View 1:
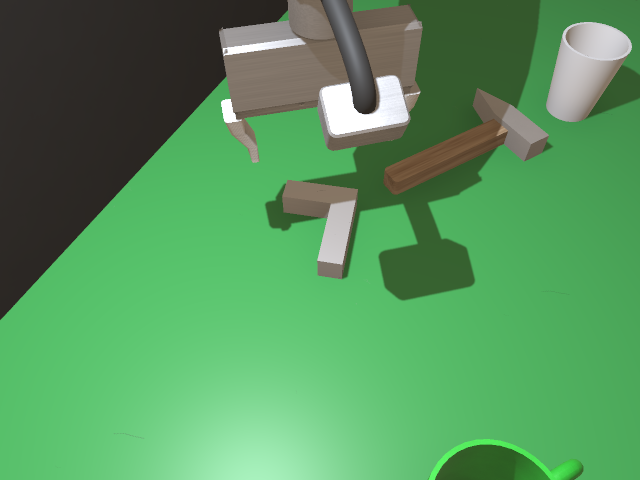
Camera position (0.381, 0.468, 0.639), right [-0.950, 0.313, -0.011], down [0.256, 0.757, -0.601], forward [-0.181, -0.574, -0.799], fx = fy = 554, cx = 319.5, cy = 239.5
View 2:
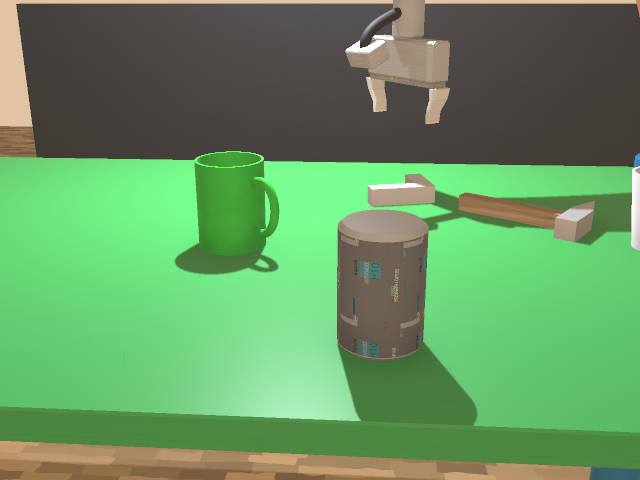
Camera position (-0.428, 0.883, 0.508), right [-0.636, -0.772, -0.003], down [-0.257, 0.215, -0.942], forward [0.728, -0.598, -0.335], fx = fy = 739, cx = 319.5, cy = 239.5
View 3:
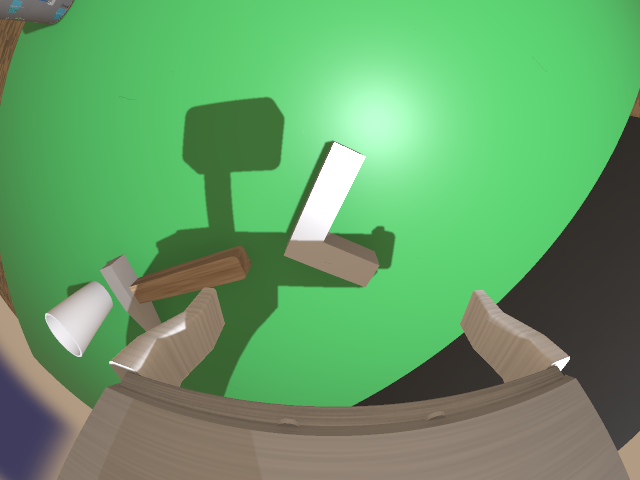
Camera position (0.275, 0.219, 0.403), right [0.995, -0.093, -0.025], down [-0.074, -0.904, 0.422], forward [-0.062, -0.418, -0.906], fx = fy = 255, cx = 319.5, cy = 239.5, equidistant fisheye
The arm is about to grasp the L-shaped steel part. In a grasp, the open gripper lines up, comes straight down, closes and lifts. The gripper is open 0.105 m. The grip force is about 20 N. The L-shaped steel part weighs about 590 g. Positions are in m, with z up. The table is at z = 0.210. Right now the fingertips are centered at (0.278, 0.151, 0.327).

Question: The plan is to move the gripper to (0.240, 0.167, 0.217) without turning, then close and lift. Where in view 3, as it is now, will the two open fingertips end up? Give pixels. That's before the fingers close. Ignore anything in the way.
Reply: (222, 203) and (355, 203)

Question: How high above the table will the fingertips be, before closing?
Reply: 0.007 m

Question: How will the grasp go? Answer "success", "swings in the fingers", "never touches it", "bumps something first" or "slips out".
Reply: success
